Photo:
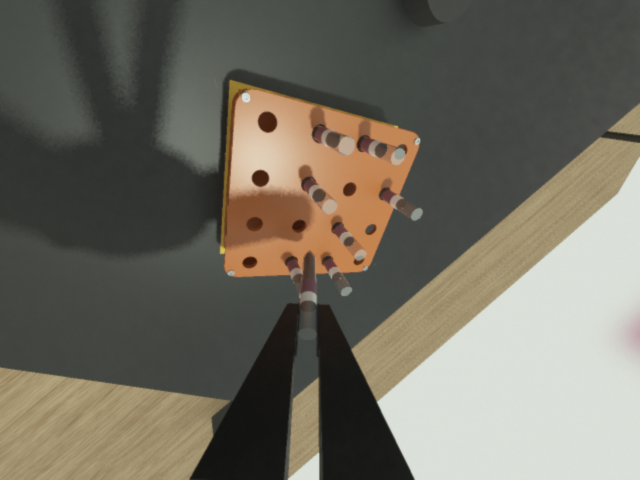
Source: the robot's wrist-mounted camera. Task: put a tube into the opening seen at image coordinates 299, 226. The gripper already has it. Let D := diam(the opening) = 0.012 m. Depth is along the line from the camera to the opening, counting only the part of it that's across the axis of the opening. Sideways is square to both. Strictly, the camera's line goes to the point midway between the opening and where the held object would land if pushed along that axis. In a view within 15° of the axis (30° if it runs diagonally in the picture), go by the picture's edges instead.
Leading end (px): (309, 251)
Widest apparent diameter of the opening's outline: 15 px
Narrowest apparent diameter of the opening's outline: 12 px
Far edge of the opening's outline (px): (302, 231)
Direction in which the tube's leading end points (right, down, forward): [0.00, -0.51, 0.86]
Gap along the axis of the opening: 16.5 mm
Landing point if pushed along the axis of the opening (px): (303, 240)
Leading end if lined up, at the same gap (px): (305, 236)
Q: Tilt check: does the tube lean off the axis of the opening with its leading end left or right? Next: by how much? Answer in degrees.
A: Right, 17.1 degrees
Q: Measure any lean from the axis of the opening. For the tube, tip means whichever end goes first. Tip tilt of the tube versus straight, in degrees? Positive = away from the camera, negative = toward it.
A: +9.2°
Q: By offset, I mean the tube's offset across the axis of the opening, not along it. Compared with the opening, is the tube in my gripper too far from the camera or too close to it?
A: It's too far from the camera.
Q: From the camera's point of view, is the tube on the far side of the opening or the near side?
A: The far side
